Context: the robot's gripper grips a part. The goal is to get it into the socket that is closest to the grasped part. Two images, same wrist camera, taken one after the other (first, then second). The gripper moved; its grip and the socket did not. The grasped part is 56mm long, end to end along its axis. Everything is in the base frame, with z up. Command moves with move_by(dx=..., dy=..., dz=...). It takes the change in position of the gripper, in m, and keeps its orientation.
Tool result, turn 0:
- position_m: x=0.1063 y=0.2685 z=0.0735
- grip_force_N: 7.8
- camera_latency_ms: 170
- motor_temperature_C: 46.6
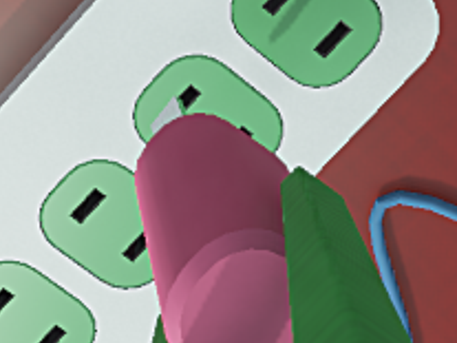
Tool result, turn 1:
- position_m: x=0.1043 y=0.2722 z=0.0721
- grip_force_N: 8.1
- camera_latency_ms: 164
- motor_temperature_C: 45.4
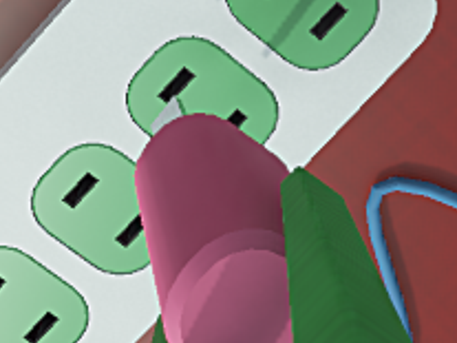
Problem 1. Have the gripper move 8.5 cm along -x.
move_by(dx=-0.0850, dy=0.0000, dz=0.0000)
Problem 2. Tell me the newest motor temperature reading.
45.4 C
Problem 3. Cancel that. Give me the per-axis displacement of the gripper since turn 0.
x=-0.0020 y=0.0037 z=-0.0014
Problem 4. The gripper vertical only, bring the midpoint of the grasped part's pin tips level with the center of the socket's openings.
move_by(dx=0.0000, dy=0.0000, dz=-0.0107)
